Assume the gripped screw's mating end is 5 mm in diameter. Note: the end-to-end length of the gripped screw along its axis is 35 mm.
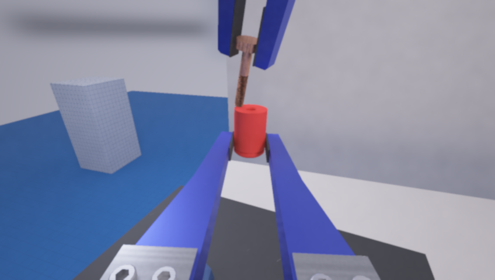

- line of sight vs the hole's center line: 74°
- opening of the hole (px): (250, 108)
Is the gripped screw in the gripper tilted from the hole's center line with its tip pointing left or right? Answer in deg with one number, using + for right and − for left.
-8
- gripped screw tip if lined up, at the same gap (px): (250, 107)
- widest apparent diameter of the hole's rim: 10 px
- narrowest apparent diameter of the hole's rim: 3 px
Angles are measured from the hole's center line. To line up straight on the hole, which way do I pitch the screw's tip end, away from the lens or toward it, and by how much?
Toward the lens, 17°
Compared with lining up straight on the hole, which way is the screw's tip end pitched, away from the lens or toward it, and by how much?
Away from the lens, 17°
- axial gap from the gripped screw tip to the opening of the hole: 1 mm
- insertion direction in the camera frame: [-0.03, 0.91, 0.41]
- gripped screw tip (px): (238, 105)
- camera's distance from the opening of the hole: 11.9 cm
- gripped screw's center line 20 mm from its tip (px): (244, 70)
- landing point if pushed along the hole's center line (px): (238, 106)
